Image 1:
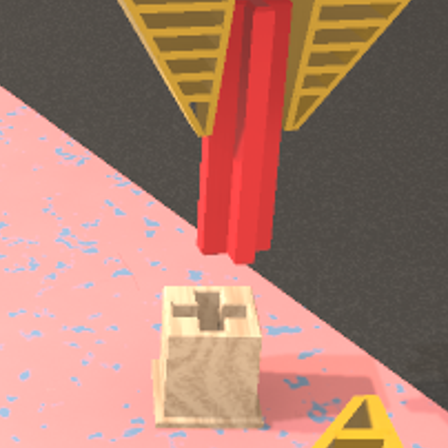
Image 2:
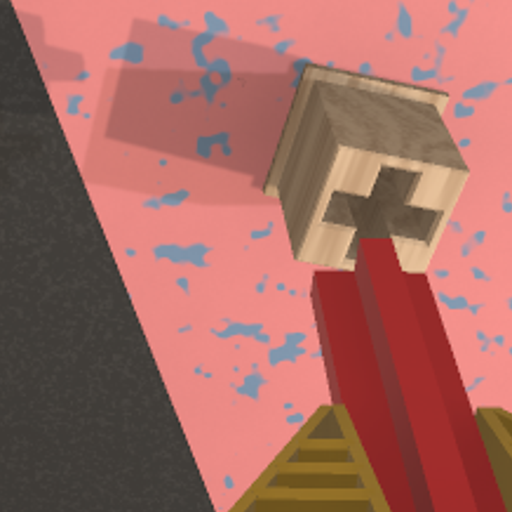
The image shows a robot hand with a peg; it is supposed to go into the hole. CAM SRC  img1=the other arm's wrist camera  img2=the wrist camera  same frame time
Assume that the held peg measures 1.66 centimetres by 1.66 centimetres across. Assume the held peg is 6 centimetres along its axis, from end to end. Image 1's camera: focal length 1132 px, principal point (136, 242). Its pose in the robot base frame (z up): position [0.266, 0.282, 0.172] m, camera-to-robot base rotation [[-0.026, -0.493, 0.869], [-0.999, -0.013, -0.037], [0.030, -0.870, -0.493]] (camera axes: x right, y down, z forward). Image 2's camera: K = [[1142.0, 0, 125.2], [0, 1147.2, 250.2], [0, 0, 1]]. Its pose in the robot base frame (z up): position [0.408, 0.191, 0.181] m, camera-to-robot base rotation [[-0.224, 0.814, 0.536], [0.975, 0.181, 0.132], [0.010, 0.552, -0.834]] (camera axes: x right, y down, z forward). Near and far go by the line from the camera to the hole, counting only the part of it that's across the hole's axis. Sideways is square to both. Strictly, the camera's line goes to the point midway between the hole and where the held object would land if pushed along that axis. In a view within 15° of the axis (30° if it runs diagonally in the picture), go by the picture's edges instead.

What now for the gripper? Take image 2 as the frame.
Tilt the peg's rear end 3° towards the camera, pivoting on its tip. Turn it 12° clockwise, as seen from its rear end. Shift the peg 5.1 mm right. Then guide it straight in.
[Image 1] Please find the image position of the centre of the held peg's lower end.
(233, 250)
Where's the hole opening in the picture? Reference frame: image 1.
(211, 309)
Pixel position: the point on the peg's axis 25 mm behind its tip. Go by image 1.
(240, 151)
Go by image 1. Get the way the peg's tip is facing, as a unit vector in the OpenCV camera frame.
[-0.03, 0.90, 0.44]
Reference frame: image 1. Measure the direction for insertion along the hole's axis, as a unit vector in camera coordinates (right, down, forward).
[-0.03, 0.87, 0.49]
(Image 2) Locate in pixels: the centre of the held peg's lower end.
(366, 280)
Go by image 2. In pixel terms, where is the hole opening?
(380, 218)
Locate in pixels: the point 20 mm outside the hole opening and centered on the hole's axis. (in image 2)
(407, 291)
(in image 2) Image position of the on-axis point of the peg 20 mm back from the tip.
(390, 371)
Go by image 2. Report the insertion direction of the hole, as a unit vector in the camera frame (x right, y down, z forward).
[-0.01, -0.55, 0.83]
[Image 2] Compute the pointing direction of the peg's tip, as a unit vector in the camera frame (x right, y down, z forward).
[0.00, -0.59, 0.80]
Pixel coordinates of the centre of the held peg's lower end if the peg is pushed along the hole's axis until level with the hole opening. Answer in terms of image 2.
(349, 227)
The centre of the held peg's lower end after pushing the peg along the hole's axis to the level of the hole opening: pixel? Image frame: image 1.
(228, 303)
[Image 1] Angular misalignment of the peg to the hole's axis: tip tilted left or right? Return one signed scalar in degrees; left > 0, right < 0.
0
